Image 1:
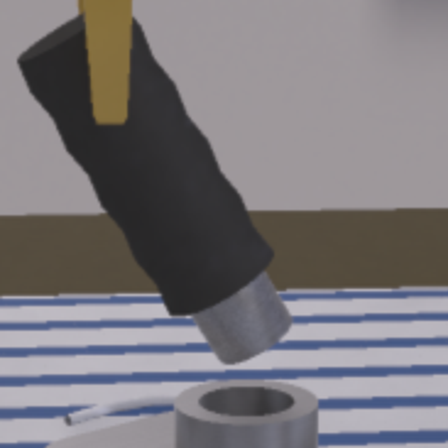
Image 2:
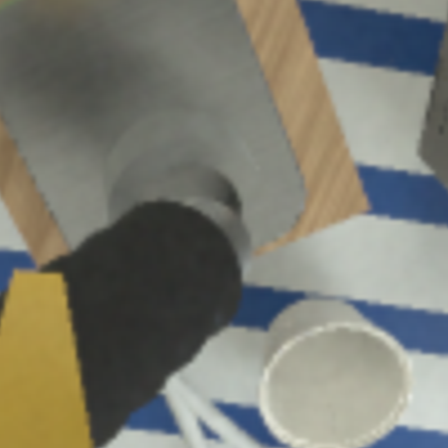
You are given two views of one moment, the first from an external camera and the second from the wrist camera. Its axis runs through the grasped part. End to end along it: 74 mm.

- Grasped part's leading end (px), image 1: [256, 340]
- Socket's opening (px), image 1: [246, 401]
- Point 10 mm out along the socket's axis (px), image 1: [246, 355]
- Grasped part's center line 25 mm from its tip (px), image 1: [195, 240]
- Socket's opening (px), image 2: [187, 215]
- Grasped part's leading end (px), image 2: [206, 245]
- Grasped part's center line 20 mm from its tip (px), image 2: [157, 284]
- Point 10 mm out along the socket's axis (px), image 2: [193, 237]
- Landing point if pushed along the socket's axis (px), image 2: [198, 216]
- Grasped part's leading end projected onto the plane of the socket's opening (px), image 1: [256, 400]

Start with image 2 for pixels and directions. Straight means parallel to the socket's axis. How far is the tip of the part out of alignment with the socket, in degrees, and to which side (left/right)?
28 degrees, right

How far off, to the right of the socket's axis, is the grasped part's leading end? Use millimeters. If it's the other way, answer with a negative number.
+1.9

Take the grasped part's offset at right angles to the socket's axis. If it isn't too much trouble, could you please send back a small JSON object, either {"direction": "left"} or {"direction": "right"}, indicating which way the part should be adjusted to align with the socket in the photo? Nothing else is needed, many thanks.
{"direction": "left"}

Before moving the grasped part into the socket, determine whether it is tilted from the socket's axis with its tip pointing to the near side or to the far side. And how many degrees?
12 deg to the far side

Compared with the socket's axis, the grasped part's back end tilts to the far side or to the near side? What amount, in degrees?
12 deg to the near side
